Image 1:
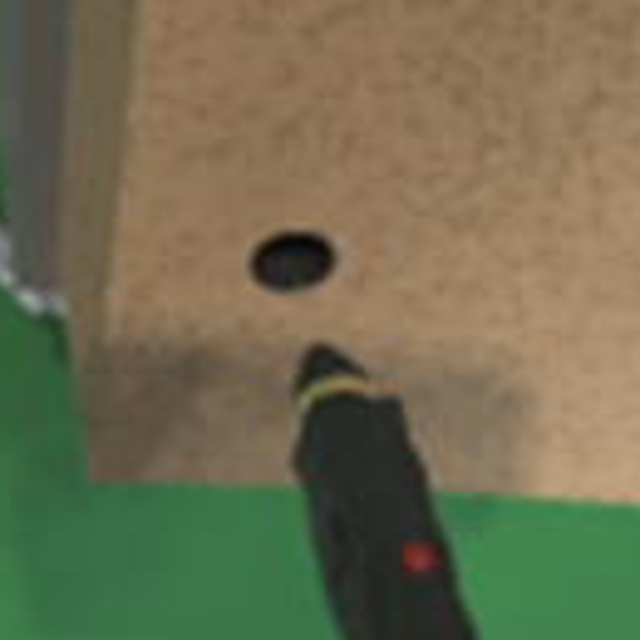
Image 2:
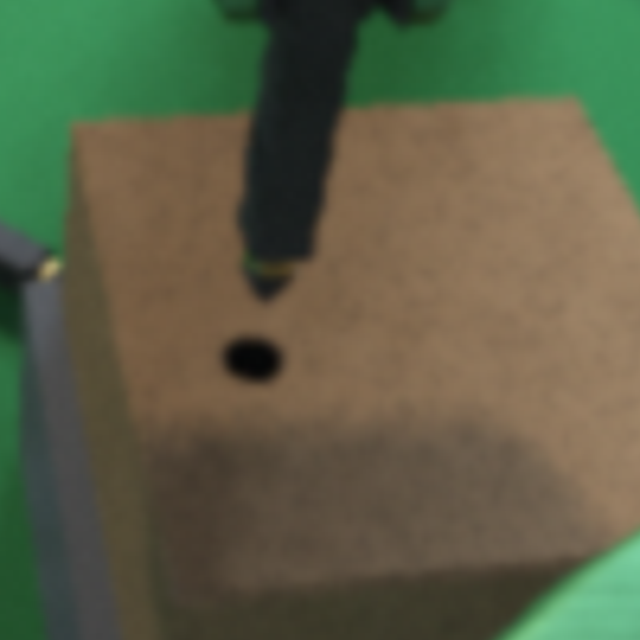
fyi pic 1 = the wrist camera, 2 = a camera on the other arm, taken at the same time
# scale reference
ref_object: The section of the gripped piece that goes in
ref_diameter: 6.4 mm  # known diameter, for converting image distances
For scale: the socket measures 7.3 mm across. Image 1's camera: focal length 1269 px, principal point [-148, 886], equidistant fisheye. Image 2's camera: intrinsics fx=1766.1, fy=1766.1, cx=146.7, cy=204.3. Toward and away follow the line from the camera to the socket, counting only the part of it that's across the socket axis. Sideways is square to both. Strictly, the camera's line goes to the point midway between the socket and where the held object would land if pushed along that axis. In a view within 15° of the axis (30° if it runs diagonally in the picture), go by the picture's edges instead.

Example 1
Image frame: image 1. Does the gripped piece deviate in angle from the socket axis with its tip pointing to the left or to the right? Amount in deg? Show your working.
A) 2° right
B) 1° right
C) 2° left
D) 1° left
Tip at [319, 352]
20 mm back along its center line: [380, 545]
If it were straight, that would be at [370, 550]
The difference has a component of 10.8 px to the right
At about 13.13 px/mm, that's 10.8 / 13.13 = 0.8 mm
Its tail end leans asin(0.8 / 20) = 2° that way, so its tip points to the left
So: C
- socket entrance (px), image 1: [293, 263]
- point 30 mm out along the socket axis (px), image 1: [367, 540]
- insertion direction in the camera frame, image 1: [0.00, -0.94, 0.33]
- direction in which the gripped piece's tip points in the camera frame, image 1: [-0.03, -0.93, 0.37]
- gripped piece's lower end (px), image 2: [263, 294]
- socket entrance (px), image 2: [253, 359]
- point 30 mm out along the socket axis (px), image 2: [283, 169]
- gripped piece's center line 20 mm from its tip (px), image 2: [288, 159]
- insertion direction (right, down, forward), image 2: [-0.07, 0.75, 0.66]
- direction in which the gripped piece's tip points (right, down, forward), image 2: [-0.09, 0.77, 0.63]
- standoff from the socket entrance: 10.9 mm
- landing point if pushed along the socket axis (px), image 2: [253, 359]
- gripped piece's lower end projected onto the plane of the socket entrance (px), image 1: [292, 263]

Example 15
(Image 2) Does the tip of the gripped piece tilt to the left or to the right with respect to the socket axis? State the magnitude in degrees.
1° left
